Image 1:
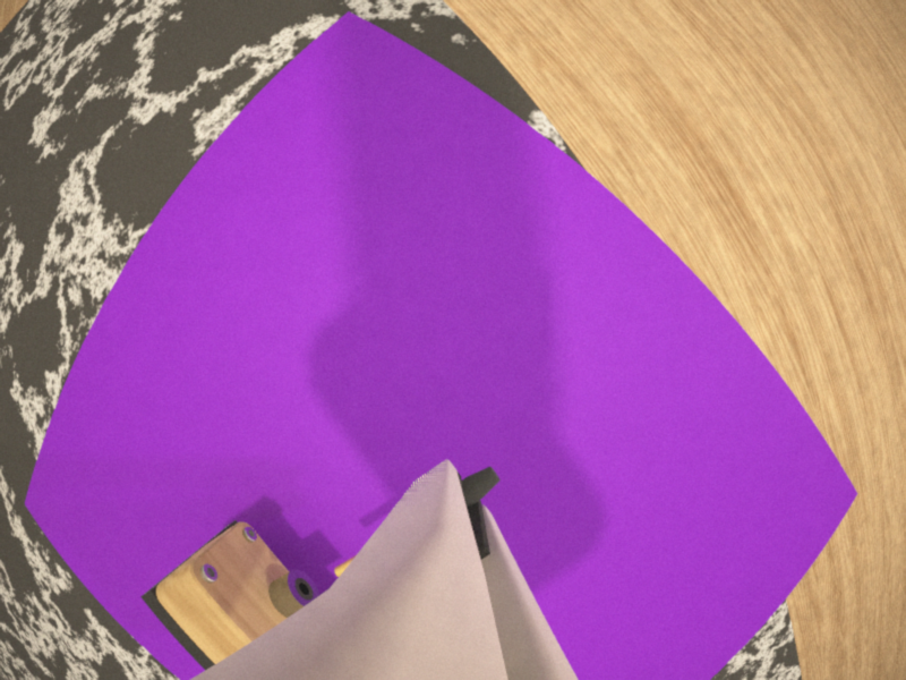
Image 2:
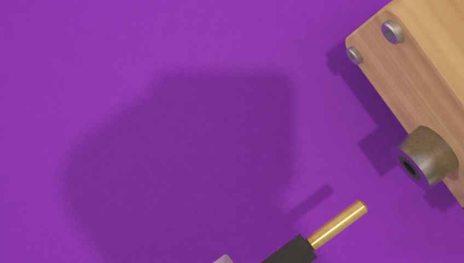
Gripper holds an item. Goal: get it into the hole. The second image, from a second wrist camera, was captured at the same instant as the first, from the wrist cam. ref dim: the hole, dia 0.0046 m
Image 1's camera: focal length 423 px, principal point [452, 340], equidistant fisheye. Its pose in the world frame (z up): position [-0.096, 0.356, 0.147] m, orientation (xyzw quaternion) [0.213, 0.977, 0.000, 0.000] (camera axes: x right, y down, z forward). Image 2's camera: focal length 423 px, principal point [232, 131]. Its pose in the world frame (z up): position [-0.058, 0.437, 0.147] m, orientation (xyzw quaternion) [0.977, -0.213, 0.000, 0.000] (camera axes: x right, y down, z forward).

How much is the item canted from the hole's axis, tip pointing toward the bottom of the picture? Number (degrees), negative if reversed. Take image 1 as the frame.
0
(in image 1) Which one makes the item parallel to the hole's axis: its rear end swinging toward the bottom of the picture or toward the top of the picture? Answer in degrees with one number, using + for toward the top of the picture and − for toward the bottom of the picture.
0
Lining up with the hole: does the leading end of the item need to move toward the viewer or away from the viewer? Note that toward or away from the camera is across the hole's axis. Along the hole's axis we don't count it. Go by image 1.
Away
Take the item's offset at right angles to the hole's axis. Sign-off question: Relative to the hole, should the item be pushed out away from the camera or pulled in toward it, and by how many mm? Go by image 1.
Out away from the camera, 2.3 mm
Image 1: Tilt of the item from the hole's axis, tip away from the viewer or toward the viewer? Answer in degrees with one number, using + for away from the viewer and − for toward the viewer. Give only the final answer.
0
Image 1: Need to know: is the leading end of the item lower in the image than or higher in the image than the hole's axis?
Lower
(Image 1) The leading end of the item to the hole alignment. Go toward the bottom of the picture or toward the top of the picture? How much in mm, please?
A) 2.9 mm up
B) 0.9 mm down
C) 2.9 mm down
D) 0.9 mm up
D
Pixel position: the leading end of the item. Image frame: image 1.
[337, 573]
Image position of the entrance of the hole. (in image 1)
[304, 589]
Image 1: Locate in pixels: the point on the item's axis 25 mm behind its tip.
[401, 535]
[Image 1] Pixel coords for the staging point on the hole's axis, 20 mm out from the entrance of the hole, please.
[349, 563]
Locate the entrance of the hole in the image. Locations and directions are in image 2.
[409, 167]
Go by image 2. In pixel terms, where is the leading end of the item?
[364, 204]
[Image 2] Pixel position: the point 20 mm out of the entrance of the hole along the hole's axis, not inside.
[349, 212]
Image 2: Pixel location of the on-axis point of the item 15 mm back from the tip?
[318, 238]
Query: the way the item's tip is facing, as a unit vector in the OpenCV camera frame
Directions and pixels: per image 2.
[0.81, -0.59, 0.00]
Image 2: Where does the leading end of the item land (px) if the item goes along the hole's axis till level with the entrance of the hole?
[413, 168]
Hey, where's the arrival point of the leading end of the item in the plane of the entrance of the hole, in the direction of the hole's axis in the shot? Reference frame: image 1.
[301, 593]
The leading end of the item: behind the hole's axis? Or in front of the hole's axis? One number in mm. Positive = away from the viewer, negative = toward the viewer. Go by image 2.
-2.4
